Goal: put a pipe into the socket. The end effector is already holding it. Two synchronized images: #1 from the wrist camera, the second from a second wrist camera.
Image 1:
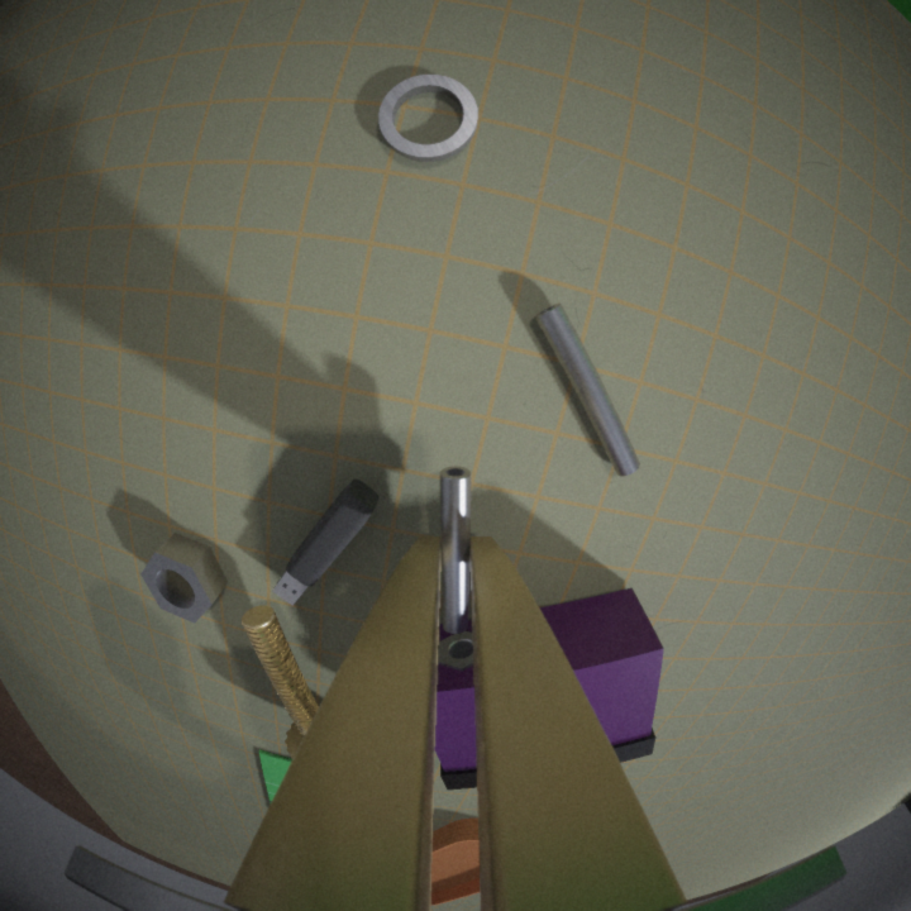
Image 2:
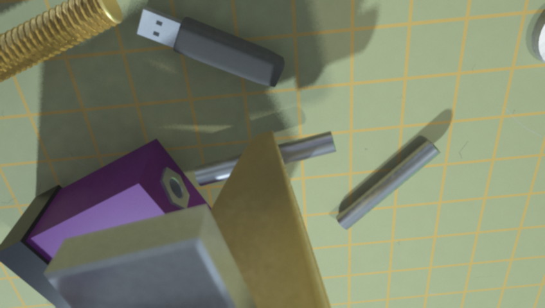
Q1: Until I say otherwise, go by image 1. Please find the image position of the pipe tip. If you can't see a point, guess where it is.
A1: (455, 624)
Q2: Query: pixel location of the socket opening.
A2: (461, 648)
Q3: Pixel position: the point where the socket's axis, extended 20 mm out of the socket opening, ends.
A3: (448, 599)
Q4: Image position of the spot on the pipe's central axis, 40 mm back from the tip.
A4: (455, 507)
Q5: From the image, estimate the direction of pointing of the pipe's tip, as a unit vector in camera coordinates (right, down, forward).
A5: [0.00, 0.92, 0.39]
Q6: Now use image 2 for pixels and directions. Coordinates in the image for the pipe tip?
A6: (199, 176)
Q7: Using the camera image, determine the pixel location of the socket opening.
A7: (176, 187)
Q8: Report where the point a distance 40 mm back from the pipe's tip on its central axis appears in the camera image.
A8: (306, 148)
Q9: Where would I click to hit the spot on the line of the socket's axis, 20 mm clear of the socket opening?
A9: (223, 164)
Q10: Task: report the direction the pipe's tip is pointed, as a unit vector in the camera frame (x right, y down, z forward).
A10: [-0.96, 0.25, 0.15]
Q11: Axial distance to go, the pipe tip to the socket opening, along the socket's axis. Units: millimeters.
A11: 9.5 mm
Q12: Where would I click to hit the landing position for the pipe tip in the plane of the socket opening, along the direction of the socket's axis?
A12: (176, 186)
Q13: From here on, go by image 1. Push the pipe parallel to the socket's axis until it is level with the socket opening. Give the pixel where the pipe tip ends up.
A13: (461, 647)
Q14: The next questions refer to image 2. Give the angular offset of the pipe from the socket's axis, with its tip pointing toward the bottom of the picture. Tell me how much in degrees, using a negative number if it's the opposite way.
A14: -11
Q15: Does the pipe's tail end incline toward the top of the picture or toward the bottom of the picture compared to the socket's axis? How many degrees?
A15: down, 11°
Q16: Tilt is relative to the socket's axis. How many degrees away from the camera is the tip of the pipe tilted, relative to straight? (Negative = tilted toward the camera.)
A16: -2°
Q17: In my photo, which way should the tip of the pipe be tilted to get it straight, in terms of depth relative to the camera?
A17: Away from the camera
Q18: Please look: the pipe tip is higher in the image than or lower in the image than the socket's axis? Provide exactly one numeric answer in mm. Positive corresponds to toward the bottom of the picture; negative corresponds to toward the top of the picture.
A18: -0.3
